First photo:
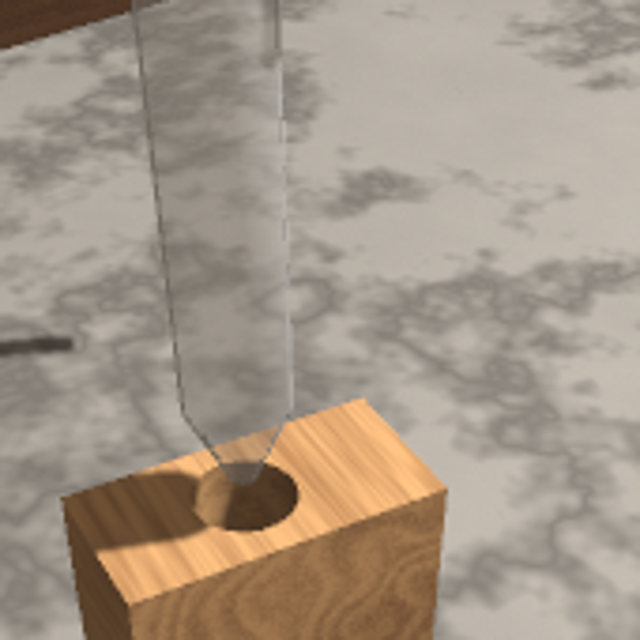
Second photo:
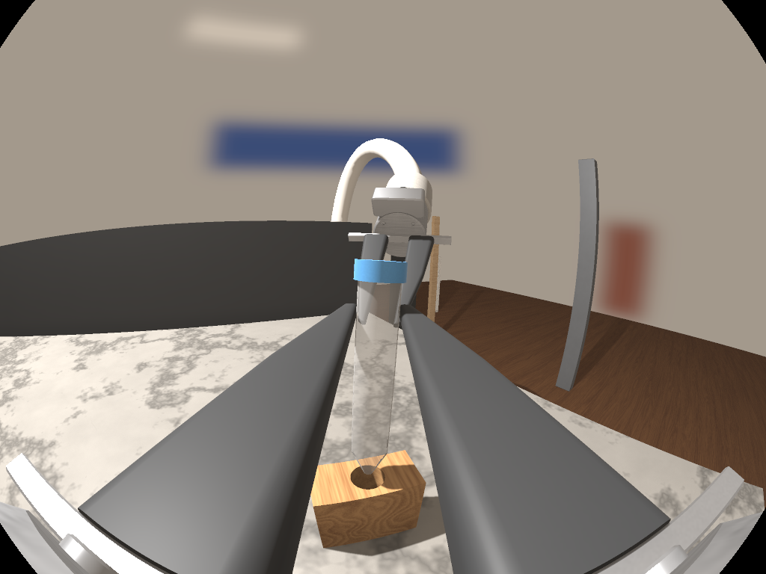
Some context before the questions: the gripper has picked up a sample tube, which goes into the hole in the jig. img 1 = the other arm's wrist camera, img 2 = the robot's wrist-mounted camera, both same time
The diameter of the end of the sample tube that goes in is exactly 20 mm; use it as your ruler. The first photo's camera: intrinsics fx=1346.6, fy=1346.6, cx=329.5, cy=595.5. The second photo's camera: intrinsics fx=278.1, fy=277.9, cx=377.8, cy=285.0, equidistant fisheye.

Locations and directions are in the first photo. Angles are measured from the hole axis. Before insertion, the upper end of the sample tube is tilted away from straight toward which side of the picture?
Left
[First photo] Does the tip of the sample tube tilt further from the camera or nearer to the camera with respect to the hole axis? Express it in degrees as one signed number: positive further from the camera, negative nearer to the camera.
4.3
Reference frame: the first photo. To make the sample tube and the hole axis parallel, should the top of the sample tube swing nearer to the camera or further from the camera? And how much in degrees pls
further, 4.3°
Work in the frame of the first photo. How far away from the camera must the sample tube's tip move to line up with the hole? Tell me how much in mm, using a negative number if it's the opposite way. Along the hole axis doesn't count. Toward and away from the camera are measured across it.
0.0
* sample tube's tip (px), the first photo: (242, 475)
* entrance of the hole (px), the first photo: (244, 495)
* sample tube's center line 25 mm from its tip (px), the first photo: (234, 370)
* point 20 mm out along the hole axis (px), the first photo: (241, 410)
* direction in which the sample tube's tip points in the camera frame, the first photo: [0.01, 0.65, 0.76]
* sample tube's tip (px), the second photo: (368, 471)
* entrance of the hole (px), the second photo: (367, 476)
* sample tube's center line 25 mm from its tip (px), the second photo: (370, 440)
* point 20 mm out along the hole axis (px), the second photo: (367, 454)
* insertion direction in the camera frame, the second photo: [-0.03, 0.99, 0.17]
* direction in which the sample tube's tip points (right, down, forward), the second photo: [-0.06, 0.99, 0.10]
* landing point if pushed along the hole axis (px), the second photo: (368, 476)
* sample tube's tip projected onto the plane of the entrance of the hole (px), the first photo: (243, 495)
